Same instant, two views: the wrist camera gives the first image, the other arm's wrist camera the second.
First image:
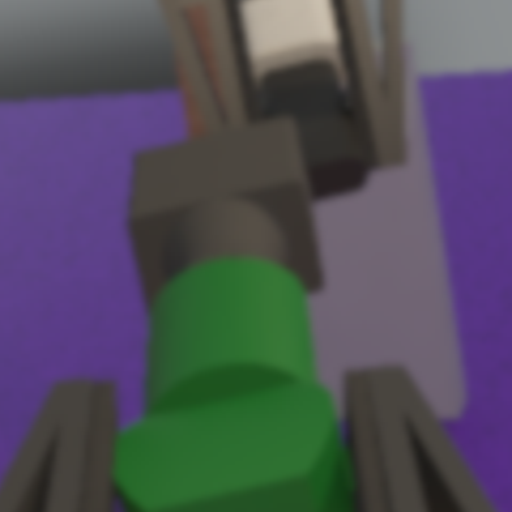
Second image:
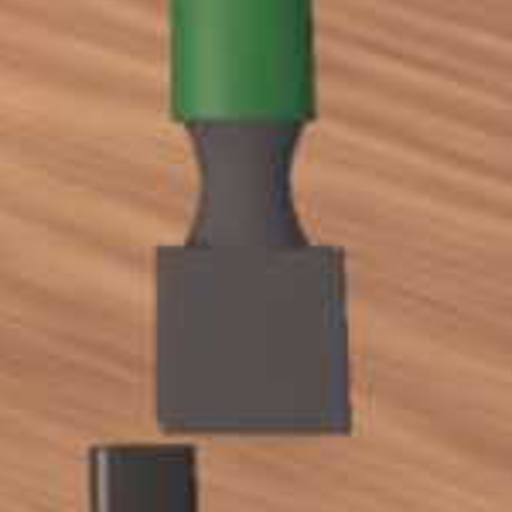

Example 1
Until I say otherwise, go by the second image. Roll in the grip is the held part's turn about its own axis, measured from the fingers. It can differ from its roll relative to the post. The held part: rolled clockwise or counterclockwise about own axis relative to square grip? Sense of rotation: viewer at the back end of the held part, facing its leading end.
Counterclockwise

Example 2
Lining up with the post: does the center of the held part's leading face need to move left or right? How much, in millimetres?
11.9 mm left

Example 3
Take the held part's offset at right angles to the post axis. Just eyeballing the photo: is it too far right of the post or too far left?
It's too far right.

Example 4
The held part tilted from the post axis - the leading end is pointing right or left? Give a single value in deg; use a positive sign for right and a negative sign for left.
-1

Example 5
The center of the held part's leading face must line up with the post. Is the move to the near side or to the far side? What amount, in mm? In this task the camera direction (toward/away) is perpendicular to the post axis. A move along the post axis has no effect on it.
3.1 mm to the far side

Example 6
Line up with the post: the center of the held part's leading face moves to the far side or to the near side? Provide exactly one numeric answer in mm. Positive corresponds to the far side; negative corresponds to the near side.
3.1

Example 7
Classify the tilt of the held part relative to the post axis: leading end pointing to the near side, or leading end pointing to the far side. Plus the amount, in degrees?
1° to the far side
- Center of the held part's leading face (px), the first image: [223, 183]
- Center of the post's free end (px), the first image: [321, 182]
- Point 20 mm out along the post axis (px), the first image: [340, 262]
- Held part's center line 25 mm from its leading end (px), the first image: [226, 283]
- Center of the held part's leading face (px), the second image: [250, 425]
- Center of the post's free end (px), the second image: [142, 446]
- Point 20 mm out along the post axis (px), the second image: [137, 258]
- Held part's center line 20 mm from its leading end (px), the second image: [246, 234]
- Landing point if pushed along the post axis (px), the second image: [251, 449]
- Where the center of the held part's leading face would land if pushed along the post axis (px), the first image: [222, 174]
